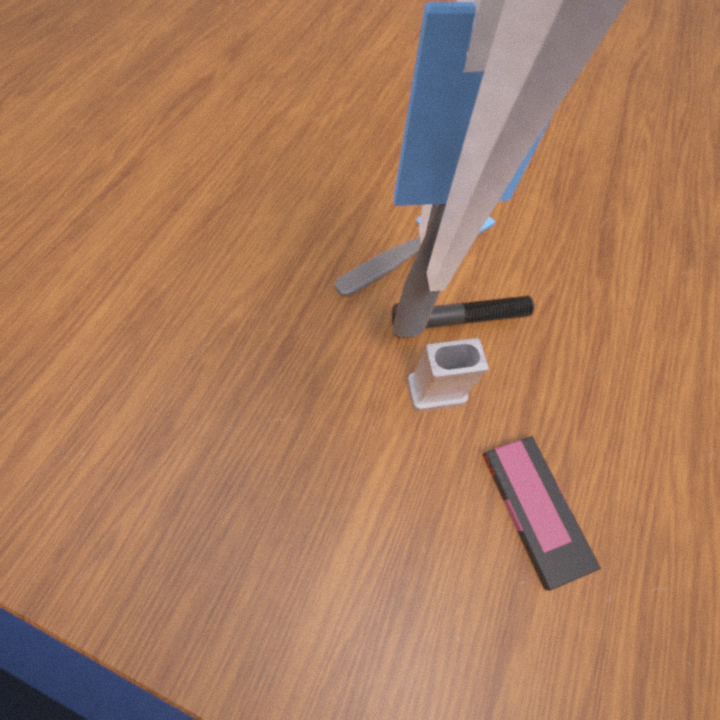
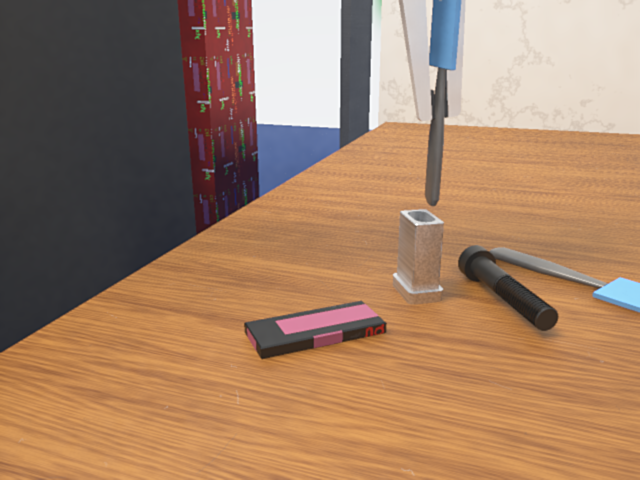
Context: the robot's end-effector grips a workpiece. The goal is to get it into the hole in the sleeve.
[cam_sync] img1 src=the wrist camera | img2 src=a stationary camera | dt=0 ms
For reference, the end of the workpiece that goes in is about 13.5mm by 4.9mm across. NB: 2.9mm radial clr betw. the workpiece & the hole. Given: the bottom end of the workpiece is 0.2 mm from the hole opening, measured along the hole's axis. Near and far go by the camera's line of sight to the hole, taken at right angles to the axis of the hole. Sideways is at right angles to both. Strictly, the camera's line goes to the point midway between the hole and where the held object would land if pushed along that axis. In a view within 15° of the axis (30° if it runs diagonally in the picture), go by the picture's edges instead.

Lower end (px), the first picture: (406, 333)
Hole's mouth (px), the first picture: (457, 356)
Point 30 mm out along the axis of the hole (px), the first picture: (480, 319)
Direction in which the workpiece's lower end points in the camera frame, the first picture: [-0.05, 0.40, 0.91]
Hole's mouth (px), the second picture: (421, 216)
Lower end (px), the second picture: (431, 204)
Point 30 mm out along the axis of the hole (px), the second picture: (425, 157)
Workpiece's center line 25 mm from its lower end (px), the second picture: (434, 158)
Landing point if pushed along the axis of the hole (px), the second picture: (431, 204)
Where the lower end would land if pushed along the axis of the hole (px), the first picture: (406, 334)

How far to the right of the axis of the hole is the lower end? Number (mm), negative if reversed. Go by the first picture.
-23

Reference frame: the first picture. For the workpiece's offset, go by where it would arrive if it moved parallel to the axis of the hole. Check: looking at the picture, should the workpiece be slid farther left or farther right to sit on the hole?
Farther right

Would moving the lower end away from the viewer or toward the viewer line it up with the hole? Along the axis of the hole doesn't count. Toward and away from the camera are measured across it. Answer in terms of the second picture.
Toward
